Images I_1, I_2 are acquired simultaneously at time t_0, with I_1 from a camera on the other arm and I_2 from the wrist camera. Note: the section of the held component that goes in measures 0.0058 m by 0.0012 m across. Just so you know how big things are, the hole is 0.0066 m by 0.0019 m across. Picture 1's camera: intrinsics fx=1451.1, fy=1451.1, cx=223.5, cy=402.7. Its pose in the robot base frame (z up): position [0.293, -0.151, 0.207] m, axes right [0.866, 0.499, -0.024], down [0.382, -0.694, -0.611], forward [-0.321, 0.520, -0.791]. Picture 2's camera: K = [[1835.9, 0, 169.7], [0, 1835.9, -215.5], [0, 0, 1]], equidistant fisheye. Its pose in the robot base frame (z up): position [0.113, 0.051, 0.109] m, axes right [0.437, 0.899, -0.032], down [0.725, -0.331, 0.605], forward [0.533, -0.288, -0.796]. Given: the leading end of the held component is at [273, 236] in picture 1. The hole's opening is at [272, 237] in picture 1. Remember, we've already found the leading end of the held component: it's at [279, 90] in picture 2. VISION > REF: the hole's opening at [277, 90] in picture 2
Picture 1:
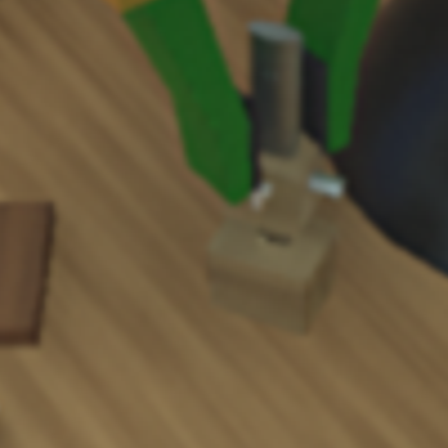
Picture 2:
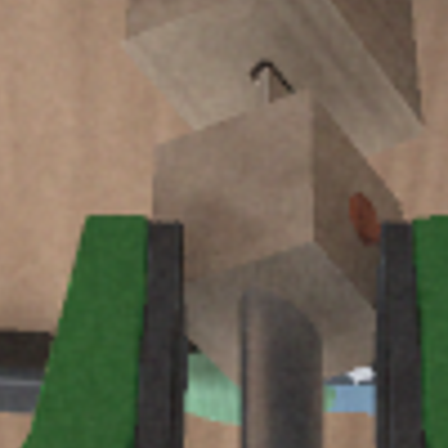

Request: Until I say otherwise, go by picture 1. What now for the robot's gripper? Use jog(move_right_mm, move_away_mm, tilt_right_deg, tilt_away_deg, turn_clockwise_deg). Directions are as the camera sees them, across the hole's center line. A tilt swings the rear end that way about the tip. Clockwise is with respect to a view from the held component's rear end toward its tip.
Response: jog(-0.1, -0.2, 0, 0, 0)
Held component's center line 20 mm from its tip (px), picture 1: [273, 155]
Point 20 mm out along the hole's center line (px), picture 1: [273, 156]
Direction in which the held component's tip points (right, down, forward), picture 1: [0.02, 0.61, 0.79]
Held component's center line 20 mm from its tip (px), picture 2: [282, 307]
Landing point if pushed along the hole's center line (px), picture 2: [279, 89]
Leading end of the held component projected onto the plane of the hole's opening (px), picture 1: [273, 237]
